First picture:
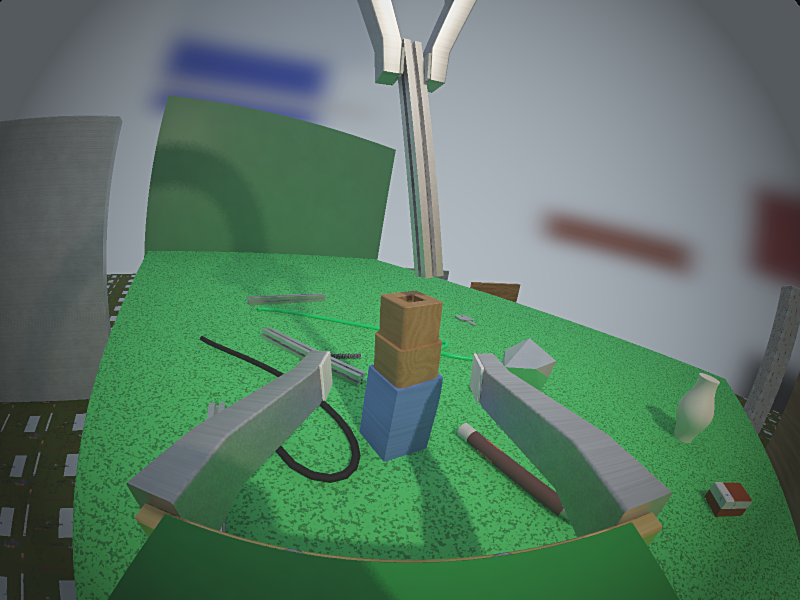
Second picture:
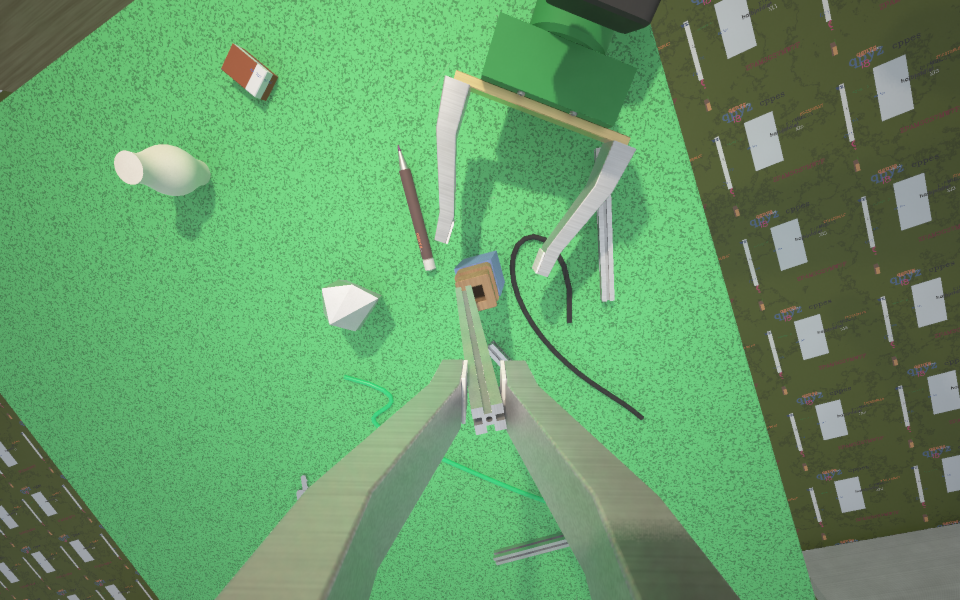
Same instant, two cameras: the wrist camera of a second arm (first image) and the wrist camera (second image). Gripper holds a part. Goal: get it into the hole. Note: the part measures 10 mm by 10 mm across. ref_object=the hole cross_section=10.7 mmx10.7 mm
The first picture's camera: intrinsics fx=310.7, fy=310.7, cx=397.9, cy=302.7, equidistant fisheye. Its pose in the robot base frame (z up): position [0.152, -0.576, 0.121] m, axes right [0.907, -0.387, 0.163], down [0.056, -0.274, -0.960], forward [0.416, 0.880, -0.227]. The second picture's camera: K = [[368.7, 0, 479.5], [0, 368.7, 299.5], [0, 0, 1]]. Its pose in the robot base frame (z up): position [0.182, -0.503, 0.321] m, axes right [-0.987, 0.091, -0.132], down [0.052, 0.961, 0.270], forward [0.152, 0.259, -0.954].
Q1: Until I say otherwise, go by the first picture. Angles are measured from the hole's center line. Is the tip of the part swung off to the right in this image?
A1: Yes.
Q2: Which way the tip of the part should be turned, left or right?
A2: It should be turned to the left.
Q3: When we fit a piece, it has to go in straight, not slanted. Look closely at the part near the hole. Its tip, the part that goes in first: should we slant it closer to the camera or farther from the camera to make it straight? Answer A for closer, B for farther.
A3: B
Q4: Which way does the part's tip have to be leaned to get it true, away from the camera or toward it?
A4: Away
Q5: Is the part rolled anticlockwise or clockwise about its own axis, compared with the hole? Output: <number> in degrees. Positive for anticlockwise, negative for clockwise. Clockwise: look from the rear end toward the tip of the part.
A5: -6
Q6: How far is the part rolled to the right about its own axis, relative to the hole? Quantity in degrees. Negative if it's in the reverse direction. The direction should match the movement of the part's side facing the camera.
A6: -6
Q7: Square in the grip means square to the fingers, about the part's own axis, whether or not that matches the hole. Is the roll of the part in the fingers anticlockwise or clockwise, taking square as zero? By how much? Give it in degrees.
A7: Anticlockwise, 10 degrees
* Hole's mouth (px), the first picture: (411, 298)
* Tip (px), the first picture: (429, 276)
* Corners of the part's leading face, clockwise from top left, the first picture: (414, 276), (432, 273), (443, 275), (425, 278)
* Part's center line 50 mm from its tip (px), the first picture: (421, 172)
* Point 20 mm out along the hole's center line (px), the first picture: (414, 257)
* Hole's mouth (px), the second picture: (476, 294)
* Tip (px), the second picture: (464, 294)
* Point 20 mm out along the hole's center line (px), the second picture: (475, 302)
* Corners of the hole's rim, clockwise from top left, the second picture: (466, 289), (481, 284), (486, 300), (470, 304)
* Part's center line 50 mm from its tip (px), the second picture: (470, 326)
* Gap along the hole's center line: 11.7 mm
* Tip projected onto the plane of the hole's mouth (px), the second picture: (465, 290)
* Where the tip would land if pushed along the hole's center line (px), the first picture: (426, 299)
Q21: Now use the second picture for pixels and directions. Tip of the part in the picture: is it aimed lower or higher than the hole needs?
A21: higher
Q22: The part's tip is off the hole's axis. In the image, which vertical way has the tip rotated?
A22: Up
